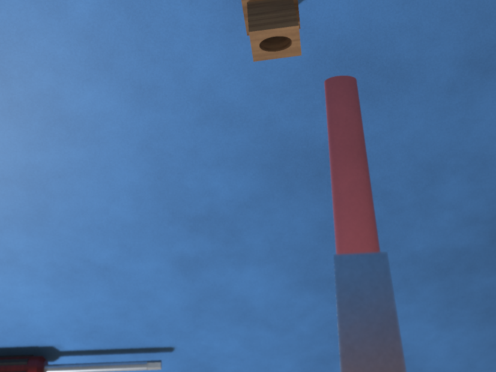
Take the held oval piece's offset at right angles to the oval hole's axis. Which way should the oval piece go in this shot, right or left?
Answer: It should go left.
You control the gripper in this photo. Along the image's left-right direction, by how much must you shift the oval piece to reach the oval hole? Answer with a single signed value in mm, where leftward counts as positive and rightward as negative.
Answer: +19.0 mm
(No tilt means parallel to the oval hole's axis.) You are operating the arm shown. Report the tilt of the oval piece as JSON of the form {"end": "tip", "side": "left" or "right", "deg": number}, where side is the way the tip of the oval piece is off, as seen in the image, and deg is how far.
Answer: {"end": "tip", "side": "right", "deg": 5.9}
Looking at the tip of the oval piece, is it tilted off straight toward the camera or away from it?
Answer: Toward
